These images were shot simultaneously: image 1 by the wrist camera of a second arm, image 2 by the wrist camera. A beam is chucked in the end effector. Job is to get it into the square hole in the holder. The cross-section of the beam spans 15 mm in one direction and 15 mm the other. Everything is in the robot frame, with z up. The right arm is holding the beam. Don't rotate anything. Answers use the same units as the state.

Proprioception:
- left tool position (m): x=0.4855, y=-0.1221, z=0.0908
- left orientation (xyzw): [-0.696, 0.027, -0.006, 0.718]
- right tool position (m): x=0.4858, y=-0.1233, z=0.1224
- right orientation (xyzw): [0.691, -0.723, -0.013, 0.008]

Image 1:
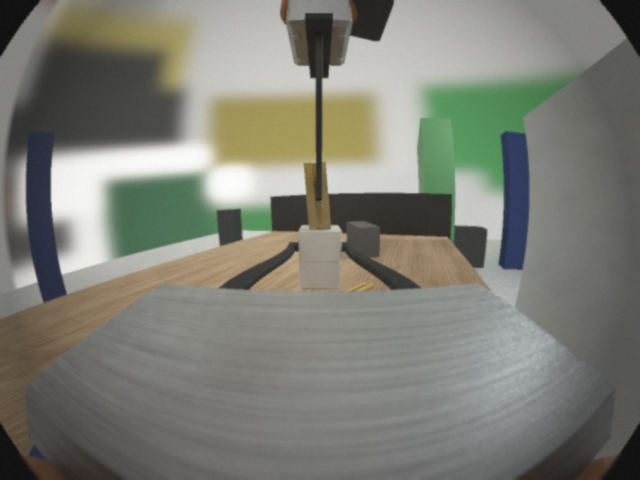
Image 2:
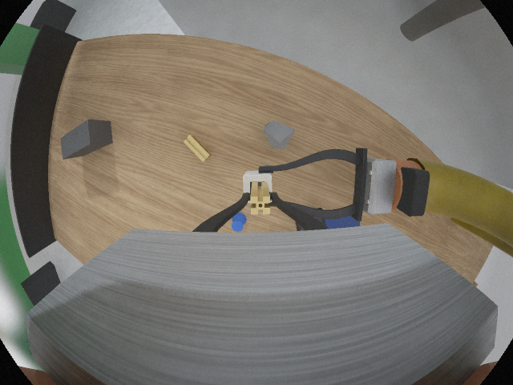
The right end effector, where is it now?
x=0.4858, y=-0.1233, z=0.1224

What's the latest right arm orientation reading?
[0.691, -0.723, -0.013, 0.008]
